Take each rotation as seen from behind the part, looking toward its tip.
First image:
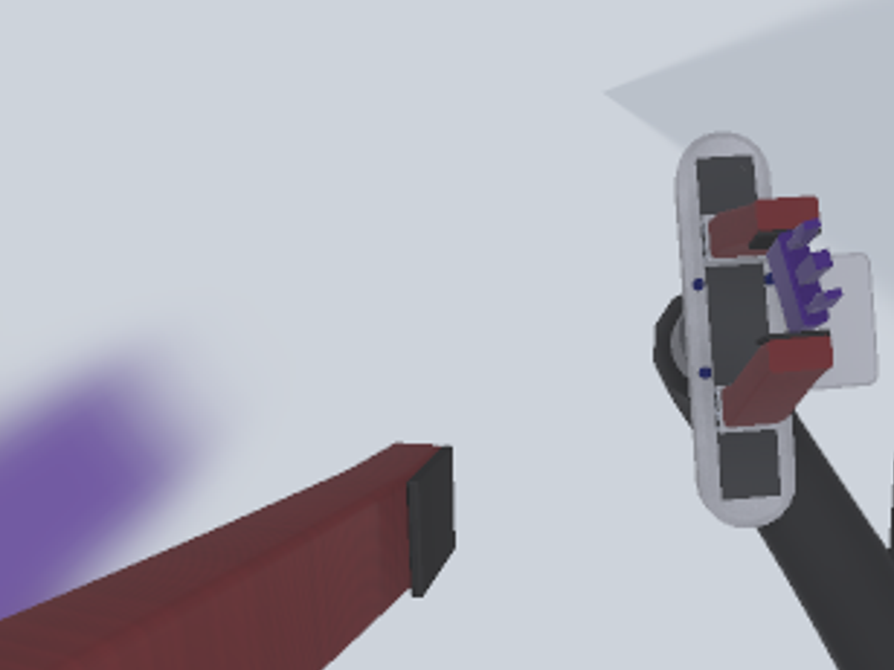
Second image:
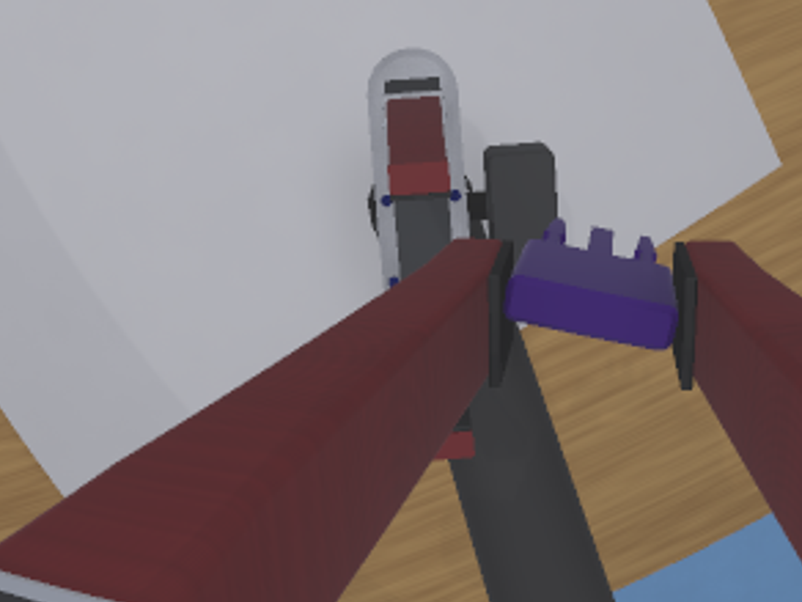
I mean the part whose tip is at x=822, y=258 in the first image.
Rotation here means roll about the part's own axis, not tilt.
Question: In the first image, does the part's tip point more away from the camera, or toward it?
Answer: toward
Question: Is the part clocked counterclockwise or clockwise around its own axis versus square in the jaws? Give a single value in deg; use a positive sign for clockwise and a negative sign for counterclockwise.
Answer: 11.0
